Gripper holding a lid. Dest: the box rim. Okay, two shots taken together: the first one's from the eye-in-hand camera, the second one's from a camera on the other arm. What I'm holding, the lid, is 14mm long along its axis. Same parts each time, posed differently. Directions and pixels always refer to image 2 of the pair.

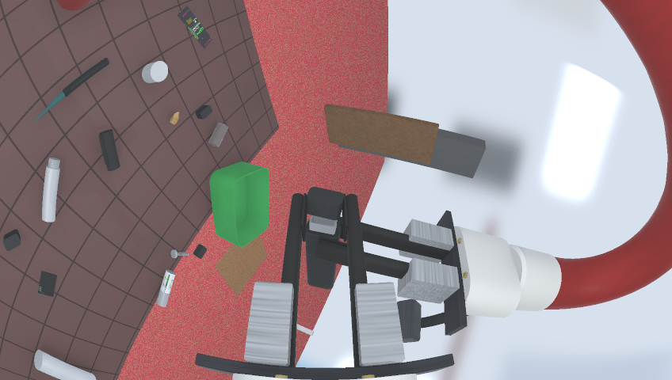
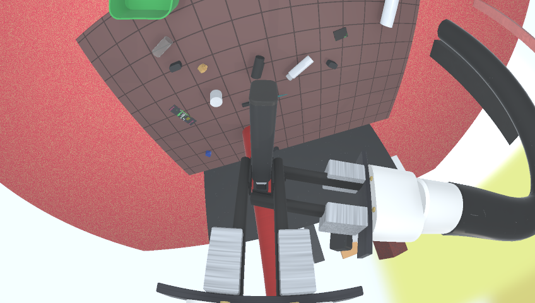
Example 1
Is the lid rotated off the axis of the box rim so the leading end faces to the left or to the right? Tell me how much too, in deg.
Right, 5°

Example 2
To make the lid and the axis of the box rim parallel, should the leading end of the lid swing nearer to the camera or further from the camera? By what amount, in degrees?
Nearer, 2°

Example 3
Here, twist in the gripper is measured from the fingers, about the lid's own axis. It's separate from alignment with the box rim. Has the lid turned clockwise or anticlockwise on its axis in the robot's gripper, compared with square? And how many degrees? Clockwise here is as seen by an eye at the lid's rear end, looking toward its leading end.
Clockwise, 13°

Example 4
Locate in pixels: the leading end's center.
(261, 181)

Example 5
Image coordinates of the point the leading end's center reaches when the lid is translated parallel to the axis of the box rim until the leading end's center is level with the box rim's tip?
(261, 175)

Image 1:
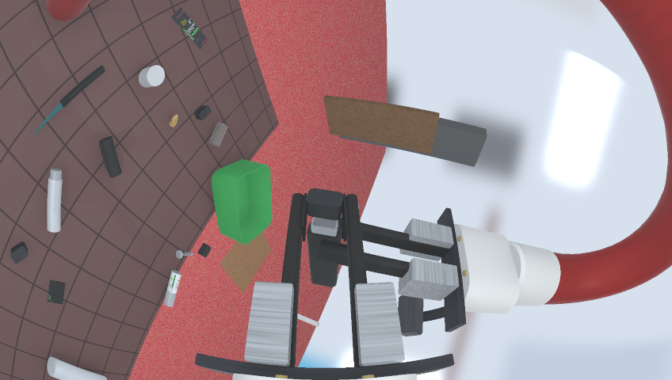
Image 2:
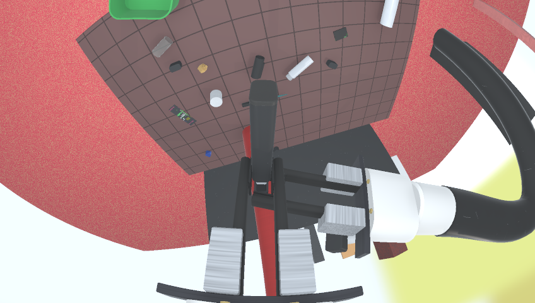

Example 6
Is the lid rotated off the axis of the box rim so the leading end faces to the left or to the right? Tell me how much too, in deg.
0°

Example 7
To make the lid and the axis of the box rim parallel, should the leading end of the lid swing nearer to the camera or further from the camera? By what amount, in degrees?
0°

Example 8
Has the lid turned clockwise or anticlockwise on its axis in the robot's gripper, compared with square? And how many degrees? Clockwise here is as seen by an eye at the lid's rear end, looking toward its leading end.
Clockwise, 12°

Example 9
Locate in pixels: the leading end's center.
(261, 182)

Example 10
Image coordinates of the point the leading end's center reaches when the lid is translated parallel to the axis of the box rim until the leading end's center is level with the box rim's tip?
(261, 175)

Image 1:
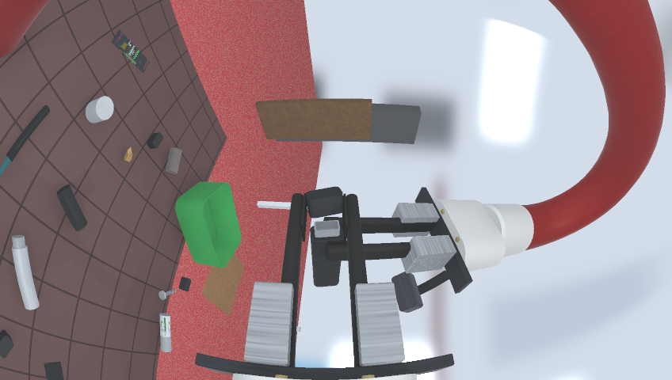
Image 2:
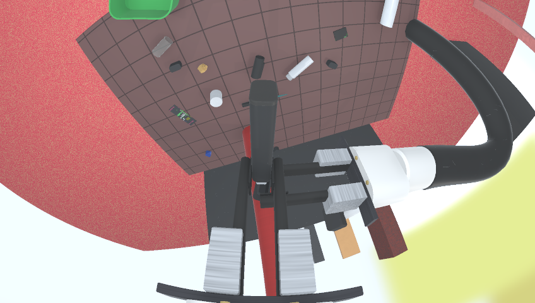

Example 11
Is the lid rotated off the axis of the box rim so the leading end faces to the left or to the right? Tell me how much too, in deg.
Right, 18°

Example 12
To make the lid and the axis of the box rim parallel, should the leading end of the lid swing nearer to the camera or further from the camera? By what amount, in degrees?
Further, 4°

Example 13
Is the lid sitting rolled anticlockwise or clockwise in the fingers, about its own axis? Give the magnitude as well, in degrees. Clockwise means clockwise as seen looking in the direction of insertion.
Anticlockwise, 13°

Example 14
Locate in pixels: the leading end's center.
(264, 185)

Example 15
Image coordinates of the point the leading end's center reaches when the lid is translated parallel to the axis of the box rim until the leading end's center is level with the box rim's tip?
(265, 174)

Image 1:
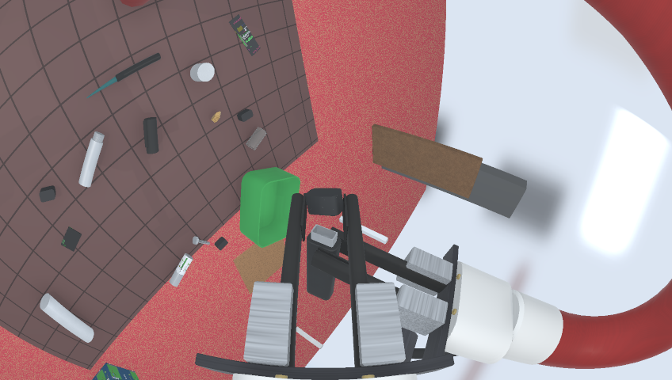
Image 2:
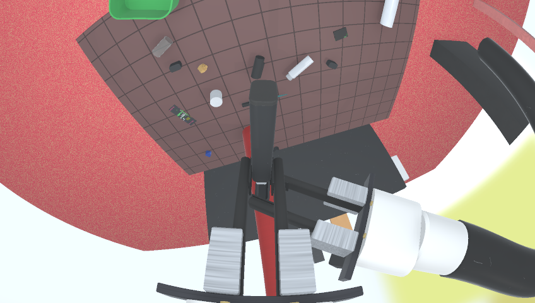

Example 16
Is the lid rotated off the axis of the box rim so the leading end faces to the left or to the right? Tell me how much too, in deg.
Right, 9°

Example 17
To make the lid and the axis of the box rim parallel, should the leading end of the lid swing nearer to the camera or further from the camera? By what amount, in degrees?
Further, 20°

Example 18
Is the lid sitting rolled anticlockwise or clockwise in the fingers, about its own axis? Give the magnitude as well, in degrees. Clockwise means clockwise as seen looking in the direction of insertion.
Clockwise, 27°

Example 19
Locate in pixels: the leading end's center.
(263, 189)

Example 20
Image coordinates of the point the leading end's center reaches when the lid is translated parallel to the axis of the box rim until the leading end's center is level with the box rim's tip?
(263, 176)

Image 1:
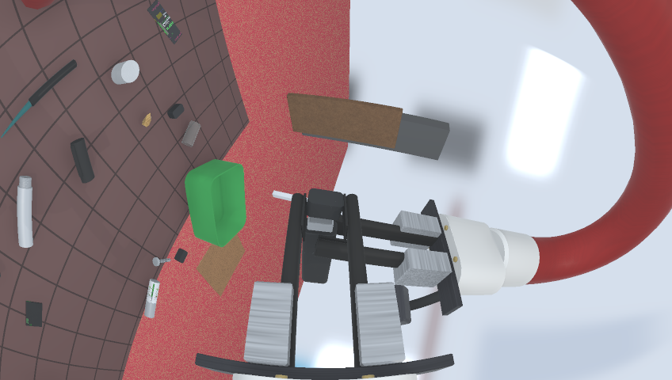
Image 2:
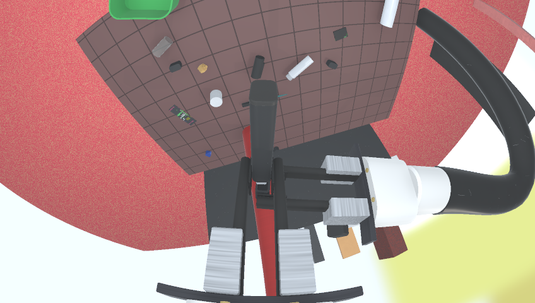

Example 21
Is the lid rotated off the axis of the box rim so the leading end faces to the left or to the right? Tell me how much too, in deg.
0°

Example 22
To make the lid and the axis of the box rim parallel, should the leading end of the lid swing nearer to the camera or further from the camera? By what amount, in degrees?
Nearer, 6°

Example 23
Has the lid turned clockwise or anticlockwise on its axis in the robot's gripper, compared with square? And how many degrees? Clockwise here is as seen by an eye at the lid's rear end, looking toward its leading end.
0°

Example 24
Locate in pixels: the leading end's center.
(263, 182)

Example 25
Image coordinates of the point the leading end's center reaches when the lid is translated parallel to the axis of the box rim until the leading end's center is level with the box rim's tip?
(263, 176)
